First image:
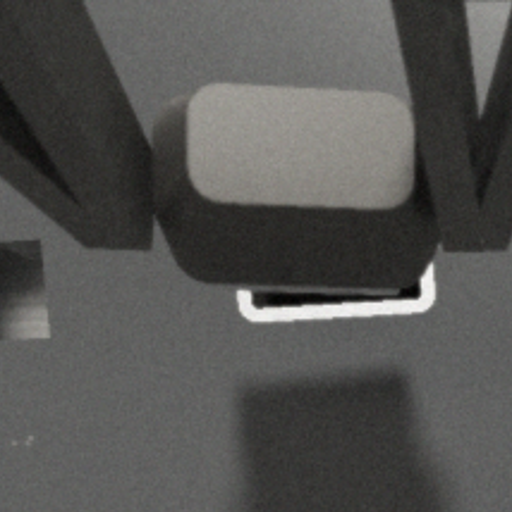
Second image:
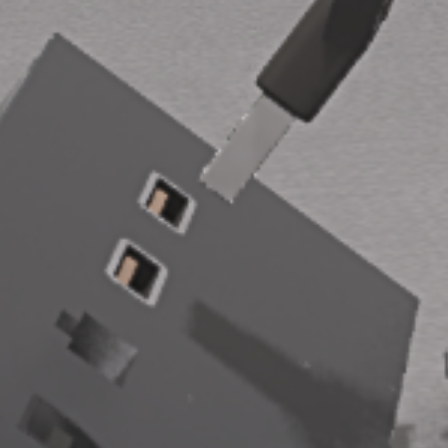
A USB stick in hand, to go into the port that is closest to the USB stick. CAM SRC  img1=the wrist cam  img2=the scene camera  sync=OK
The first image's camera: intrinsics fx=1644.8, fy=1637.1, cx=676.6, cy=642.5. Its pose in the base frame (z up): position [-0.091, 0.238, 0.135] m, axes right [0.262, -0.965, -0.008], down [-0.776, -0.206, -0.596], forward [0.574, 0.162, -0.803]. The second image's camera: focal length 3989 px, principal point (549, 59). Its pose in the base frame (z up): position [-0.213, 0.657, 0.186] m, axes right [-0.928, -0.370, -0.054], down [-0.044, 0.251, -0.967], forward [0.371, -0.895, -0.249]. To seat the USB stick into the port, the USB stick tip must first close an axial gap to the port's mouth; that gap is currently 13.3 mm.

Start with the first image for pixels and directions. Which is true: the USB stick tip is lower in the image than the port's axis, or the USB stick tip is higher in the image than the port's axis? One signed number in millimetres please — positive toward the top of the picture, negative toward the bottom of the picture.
-1
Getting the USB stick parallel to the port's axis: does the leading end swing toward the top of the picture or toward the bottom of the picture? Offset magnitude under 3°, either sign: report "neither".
neither
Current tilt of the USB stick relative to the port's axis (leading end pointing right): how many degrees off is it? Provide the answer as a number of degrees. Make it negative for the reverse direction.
-10
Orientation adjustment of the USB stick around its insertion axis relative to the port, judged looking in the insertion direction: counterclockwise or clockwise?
counterclockwise
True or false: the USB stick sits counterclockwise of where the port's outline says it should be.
False.
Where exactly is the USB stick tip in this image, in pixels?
(303, 258)
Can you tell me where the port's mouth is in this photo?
(334, 271)
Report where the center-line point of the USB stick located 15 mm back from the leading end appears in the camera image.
(302, 210)
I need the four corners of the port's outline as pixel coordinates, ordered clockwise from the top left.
(246, 243), (417, 233), (422, 299), (252, 309)
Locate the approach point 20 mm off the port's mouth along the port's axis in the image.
(280, 218)
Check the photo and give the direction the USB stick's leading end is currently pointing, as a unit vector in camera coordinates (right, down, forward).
[-0.22, -0.05, 0.97]
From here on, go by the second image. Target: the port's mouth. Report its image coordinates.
(137, 271)
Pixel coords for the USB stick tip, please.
(217, 187)
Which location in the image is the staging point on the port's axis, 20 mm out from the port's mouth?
(244, 134)
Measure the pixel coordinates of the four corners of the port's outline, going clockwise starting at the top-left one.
(127, 242), (161, 267), (147, 301), (112, 276)
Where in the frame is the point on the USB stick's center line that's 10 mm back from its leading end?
(272, 114)
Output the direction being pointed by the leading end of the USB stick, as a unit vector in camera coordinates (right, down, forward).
[-0.60, 0.80, 0.05]
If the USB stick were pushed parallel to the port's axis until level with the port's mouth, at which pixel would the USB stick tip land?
(146, 278)
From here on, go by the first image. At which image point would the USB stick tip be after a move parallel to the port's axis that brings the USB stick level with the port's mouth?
(336, 289)
